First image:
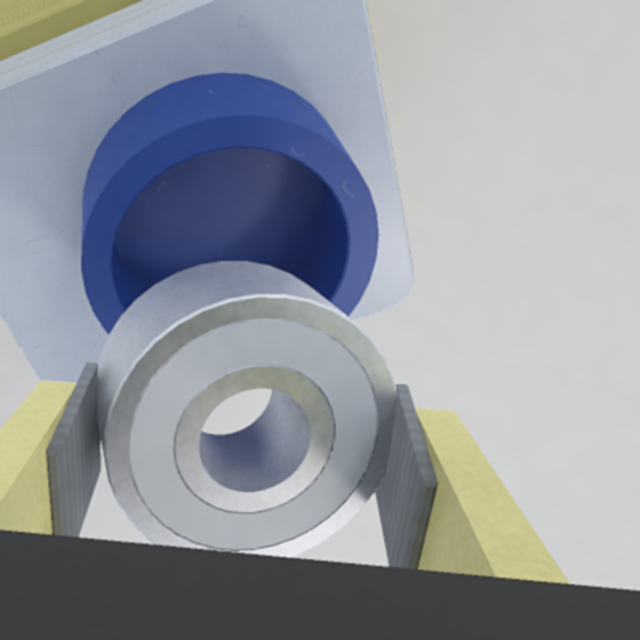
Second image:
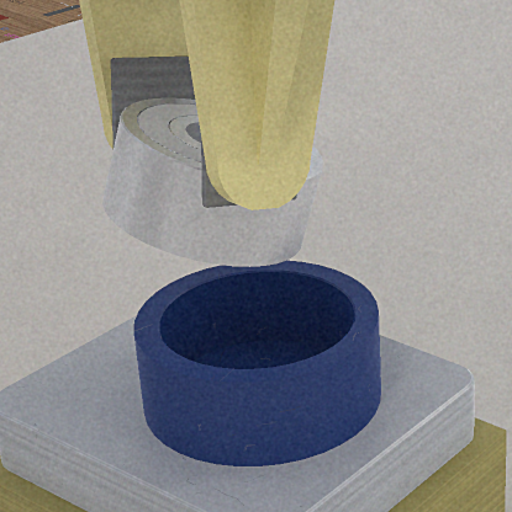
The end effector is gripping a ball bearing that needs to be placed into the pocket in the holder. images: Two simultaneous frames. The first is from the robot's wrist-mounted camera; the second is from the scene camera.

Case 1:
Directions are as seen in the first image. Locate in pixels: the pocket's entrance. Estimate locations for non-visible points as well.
x=230, y=264

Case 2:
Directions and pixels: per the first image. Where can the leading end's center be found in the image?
x=224, y=389

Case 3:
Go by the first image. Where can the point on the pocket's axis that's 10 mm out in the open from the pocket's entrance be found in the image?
x=239, y=297

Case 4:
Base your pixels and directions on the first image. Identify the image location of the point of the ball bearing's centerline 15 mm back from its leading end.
x=250, y=433

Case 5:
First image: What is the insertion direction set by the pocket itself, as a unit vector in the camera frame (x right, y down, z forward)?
[-0.06, -0.64, 0.77]

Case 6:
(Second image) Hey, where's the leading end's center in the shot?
x=204, y=220

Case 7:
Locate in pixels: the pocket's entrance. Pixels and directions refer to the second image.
x=257, y=316

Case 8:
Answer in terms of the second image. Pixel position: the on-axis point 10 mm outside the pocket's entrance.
x=254, y=273

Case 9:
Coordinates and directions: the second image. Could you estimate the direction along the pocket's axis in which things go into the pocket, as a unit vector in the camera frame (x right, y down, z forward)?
[-0.02, 0.88, 0.48]

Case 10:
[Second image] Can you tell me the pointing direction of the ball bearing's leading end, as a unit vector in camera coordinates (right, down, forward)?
[-0.30, 0.88, 0.37]

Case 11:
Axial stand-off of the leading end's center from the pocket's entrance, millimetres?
22.6 mm

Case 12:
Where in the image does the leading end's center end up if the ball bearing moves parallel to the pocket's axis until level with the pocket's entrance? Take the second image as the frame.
x=213, y=320

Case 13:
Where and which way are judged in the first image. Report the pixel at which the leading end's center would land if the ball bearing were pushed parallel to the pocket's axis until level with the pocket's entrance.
x=206, y=305

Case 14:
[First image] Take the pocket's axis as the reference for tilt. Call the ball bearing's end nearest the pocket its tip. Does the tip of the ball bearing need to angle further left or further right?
Further right

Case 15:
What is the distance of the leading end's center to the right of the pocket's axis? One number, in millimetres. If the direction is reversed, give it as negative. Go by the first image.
-5.4

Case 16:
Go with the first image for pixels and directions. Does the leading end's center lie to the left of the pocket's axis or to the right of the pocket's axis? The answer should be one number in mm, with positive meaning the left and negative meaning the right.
5.4

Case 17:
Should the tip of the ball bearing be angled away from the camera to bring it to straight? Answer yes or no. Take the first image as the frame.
no

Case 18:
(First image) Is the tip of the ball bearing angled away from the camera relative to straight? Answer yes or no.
yes

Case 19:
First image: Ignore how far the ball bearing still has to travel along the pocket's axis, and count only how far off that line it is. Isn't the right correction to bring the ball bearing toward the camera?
Yes

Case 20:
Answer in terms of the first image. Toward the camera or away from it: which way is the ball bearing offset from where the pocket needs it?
Away

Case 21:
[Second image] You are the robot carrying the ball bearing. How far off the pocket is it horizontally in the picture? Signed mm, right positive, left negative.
-8.7 mm

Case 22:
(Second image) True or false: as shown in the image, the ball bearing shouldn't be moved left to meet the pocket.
True
